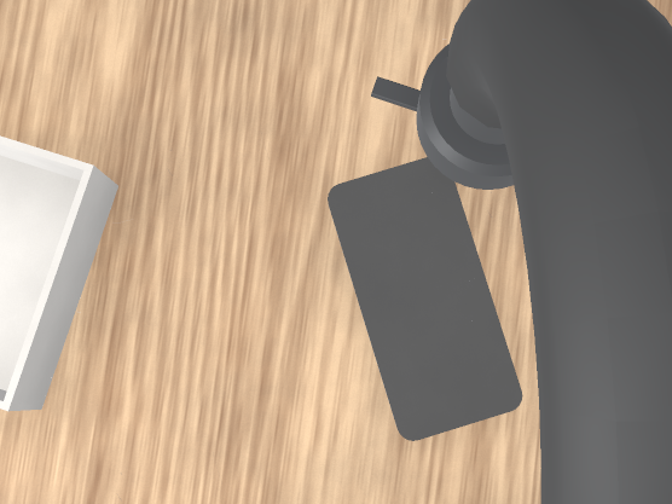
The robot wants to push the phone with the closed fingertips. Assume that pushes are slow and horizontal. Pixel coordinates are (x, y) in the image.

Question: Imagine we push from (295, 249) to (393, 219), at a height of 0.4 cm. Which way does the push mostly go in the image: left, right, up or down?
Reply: right

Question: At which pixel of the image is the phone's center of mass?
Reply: (423, 297)

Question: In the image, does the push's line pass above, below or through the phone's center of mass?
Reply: Above it

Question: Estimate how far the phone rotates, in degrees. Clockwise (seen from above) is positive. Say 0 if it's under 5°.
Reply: 22
